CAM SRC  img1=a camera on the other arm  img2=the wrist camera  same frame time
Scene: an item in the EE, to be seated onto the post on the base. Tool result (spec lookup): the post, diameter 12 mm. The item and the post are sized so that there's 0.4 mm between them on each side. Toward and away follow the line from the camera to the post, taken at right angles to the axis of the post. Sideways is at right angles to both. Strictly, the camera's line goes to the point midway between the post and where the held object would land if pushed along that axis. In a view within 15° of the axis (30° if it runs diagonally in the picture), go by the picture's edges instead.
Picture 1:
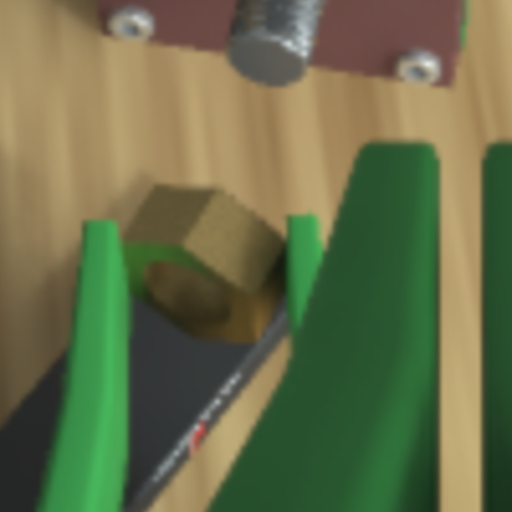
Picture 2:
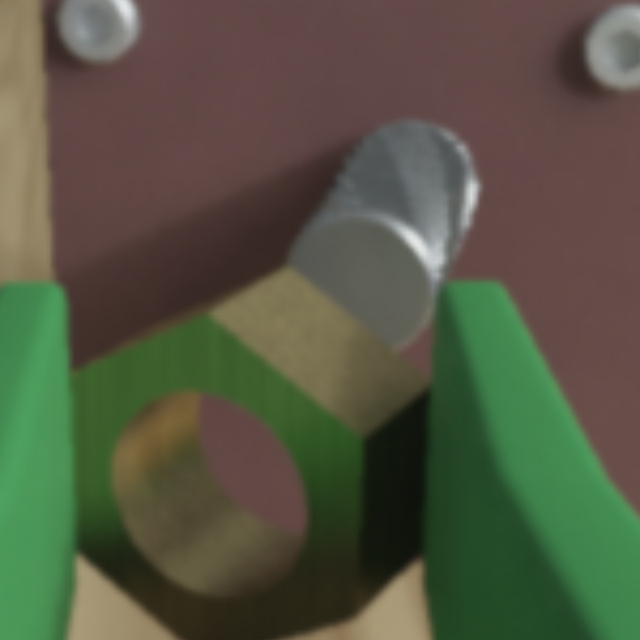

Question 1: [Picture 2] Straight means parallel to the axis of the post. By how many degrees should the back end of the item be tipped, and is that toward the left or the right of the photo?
14.8°, toward the right.
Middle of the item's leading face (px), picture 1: (224, 234)
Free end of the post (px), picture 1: (265, 62)
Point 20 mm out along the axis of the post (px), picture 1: (236, 181)
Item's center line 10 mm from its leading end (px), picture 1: (188, 292)
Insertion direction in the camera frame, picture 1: [0.15, -0.86, 0.49]
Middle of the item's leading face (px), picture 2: (287, 437)
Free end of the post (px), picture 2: (359, 287)
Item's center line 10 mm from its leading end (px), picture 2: (209, 495)
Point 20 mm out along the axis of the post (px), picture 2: (310, 387)
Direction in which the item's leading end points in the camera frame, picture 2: [0.47, -0.35, 0.81]
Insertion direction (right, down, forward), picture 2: [0.21, -0.41, 0.89]
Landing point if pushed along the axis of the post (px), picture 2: (361, 285)
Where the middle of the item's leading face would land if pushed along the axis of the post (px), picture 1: (266, 61)
